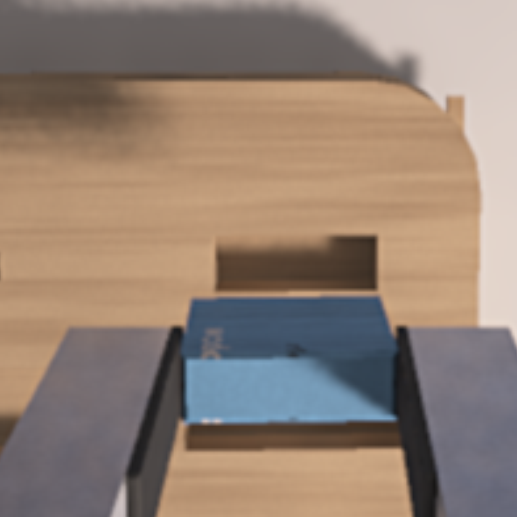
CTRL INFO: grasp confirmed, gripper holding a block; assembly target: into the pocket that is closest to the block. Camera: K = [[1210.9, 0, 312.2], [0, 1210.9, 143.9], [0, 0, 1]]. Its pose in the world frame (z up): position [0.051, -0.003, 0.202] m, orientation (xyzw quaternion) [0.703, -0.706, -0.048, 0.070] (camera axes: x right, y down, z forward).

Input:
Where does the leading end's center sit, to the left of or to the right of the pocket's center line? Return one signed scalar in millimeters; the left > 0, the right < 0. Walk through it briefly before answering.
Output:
Leading end at (286, 325), pocket at (295, 263)
Gap along the axis ≈ 30.3 mm
Pushed straight in, it lands at (284, 268)
Its miss has a component of 11.9 px to the left
Scale that way ≈ 5.99 px/mm
Offset = 11.9 / 5.99 = 2.0 mm
Answer: 2.0
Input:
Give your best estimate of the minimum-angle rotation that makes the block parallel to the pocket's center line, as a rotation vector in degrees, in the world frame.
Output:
[0, 0, 0]
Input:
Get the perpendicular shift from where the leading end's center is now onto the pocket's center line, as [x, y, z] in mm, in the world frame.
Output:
[0.9, -1.9, 0.0]
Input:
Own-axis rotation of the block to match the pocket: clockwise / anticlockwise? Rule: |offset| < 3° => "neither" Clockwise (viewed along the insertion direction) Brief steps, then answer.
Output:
Across its leading end, its midline runs from (197, 326) to (374, 324)
Matched to the pocket, that would run from (197, 326) to (374, 324)
So it's rolled about 0°
Answer: neither
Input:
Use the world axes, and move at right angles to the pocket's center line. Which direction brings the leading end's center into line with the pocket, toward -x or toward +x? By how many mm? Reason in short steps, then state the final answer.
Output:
Move to the right ≈ 2.0 mm, along [0.05, -1.00, 0.00]
Move further from the camera ≈ -0.8 mm, along [-1.00, -0.05, 0.00]
x: 2.0 × 0.05 + -0.8 × -1.0 = 0.9 mm
Answer: 0.9 mm +x
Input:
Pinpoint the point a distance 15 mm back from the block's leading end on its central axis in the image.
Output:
(288, 362)
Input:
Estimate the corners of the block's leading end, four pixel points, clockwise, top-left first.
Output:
(196, 300), (374, 298), (374, 350), (197, 352)
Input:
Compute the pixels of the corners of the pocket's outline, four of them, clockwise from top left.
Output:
(213, 235), (377, 234), (377, 291), (214, 292)
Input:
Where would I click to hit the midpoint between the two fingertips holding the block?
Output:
(289, 362)
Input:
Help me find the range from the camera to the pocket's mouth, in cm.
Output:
20.3 cm
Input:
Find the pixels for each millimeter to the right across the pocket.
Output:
6.0
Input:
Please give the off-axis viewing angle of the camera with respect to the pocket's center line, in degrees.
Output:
15
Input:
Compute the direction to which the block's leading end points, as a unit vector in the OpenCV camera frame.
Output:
[-0.04, -0.17, 0.98]
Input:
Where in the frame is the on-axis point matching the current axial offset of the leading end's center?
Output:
(299, 319)
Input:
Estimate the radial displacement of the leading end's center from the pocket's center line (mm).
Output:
2.1
